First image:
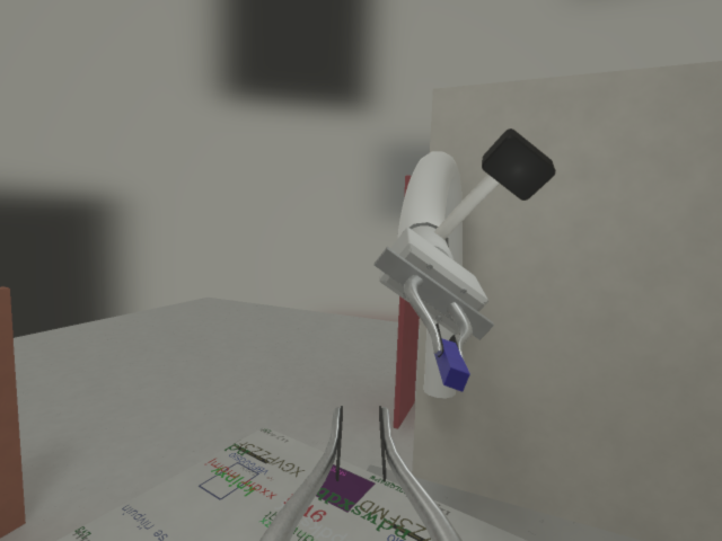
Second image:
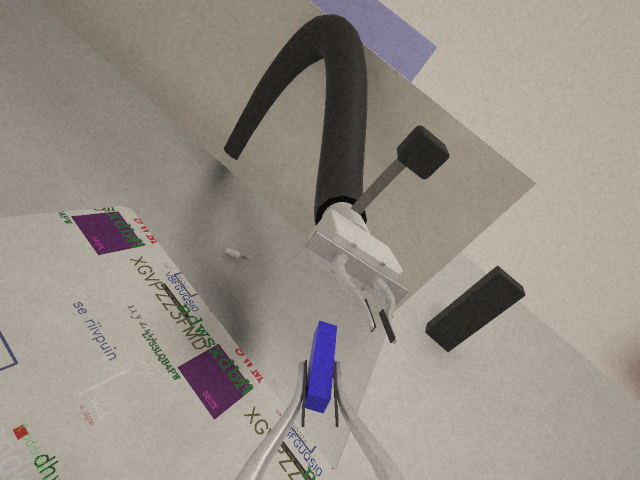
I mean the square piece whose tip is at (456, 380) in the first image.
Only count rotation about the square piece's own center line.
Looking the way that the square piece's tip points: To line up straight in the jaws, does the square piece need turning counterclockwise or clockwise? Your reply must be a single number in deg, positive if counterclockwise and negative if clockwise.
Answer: 16.9
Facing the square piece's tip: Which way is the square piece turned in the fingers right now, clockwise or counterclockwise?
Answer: Counterclockwise
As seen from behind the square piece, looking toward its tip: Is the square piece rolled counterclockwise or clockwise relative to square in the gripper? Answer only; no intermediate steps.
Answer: Clockwise
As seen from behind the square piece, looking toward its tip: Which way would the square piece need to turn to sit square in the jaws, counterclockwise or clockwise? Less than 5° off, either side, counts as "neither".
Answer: Counterclockwise
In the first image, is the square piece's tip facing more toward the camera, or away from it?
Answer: Toward
